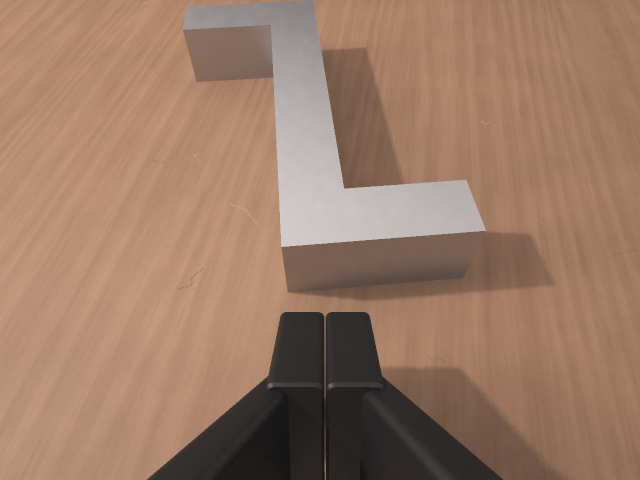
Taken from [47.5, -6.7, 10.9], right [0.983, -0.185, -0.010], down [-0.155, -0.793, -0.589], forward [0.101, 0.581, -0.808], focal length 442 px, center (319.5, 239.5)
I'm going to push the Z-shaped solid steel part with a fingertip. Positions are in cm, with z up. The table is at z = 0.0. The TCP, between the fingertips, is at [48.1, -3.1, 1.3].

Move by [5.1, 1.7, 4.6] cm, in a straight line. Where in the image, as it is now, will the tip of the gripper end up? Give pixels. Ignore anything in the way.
[598, 117]

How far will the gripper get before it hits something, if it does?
All the way

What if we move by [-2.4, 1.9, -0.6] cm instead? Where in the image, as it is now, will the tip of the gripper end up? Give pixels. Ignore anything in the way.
[218, 316]

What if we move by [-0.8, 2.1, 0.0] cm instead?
[278, 287]

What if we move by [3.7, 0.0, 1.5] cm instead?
[504, 301]
